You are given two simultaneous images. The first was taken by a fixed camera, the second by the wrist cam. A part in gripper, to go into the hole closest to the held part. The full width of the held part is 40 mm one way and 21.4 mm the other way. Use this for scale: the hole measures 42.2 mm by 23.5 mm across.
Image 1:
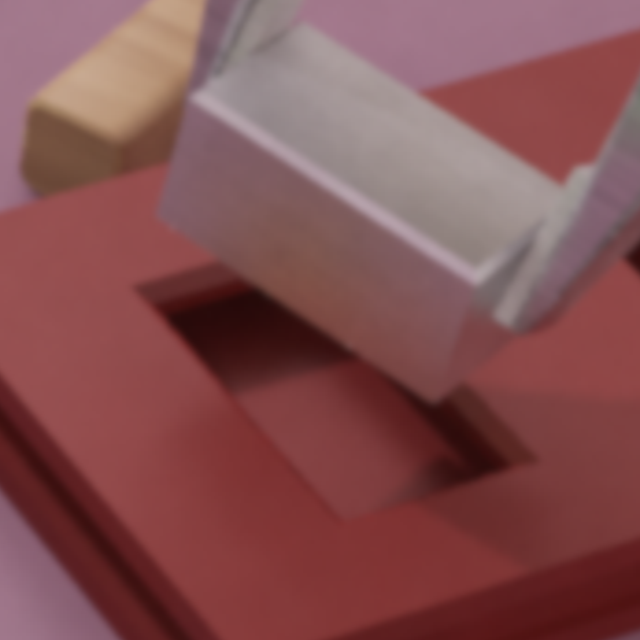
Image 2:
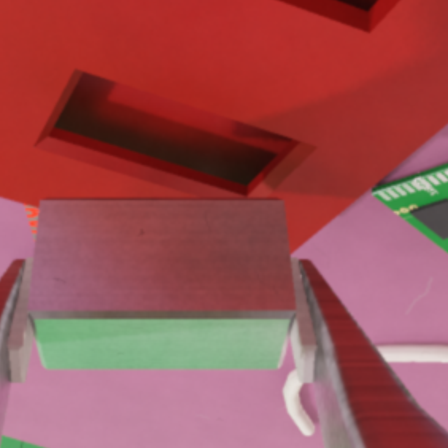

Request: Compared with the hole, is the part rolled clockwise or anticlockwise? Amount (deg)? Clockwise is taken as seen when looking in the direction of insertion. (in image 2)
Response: 21.5° anticlockwise

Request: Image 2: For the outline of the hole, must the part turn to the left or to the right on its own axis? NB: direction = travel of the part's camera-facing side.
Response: Right

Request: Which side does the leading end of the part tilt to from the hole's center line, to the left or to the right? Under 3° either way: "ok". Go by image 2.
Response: Left

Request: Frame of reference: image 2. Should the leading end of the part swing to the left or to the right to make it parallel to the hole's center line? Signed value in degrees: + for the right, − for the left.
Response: 6.0

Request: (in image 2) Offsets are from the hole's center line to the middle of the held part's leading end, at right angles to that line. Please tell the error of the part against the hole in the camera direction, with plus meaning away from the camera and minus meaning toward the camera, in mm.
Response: +1.1 mm

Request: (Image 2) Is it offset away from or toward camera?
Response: Away
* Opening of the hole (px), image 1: (331, 371)
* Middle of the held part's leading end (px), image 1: (344, 273)
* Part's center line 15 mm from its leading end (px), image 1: (375, 178)
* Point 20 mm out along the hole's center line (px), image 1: (355, 241)
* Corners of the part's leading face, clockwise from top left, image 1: (165, 223), (263, 152), (525, 324), (429, 401)
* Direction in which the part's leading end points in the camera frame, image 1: [-0.11, 0.73, 0.67]
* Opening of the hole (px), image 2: (171, 147)
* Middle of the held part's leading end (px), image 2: (162, 227)
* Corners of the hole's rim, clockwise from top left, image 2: (82, 78), (302, 149), (246, 205), (45, 145)
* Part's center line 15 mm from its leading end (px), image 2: (162, 311)
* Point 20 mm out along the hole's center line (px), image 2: (159, 246)
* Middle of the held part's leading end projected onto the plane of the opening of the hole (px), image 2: (170, 150)
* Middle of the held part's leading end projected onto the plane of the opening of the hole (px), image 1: (325, 376)

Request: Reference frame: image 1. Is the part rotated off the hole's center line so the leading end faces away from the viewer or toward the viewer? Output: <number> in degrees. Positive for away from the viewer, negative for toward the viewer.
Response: 2.1

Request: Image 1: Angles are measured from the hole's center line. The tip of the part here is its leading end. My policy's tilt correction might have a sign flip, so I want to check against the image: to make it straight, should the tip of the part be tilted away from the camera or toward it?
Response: The tip should be tilted toward the camera.
